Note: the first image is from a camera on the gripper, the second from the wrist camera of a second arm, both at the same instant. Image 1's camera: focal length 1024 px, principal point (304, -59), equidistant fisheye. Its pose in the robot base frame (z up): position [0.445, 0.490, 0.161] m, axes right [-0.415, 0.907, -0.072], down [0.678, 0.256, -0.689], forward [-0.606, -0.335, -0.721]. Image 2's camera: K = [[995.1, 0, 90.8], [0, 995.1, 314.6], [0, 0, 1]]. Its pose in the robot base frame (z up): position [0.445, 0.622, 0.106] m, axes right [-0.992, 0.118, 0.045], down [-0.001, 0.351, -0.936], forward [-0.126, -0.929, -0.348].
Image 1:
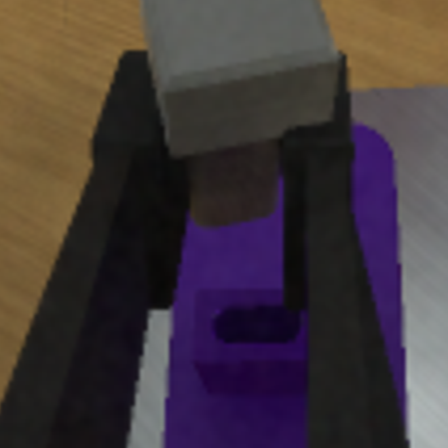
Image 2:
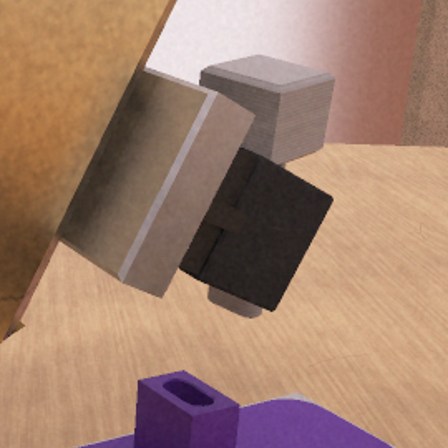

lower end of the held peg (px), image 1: (233, 207)
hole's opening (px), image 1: (256, 324)
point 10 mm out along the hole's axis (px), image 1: (248, 296)
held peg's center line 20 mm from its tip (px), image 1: (233, 133)
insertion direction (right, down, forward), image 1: [0.07, 0.69, 0.72]
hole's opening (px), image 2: (188, 391)
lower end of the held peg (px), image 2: (234, 306)
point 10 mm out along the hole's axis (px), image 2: (192, 343)
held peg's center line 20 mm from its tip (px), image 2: (248, 209)
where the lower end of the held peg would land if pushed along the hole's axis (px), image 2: (226, 378)
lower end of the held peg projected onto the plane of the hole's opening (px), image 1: (247, 257)
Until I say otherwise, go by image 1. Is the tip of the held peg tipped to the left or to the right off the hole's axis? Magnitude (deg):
left, 6 degrees
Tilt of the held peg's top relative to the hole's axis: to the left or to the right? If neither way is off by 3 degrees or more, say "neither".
right
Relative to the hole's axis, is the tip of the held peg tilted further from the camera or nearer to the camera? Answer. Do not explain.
further
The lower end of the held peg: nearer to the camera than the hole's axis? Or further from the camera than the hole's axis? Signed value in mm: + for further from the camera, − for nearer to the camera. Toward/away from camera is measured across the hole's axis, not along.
10.7
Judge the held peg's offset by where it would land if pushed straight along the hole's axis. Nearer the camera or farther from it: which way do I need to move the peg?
Nearer the camera.
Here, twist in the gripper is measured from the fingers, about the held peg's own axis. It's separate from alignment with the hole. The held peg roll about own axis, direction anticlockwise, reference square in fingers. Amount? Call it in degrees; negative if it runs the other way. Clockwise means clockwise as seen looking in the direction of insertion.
15
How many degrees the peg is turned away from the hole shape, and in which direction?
15° counterclockwise
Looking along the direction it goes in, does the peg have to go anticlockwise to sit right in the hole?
No
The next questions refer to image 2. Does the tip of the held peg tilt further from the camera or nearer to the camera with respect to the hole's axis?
further
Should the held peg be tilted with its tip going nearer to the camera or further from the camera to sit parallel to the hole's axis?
nearer
